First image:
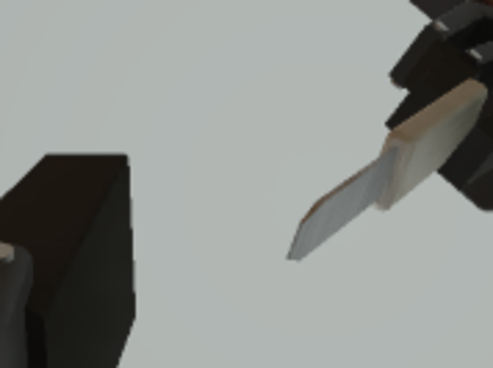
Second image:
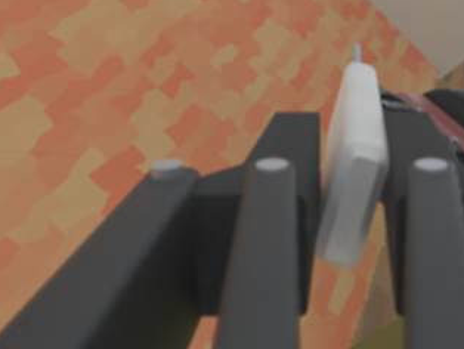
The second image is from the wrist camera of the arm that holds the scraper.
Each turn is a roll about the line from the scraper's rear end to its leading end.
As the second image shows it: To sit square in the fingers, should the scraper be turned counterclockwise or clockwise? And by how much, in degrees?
Counterclockwise, 15°
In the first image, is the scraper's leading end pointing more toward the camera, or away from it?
Toward
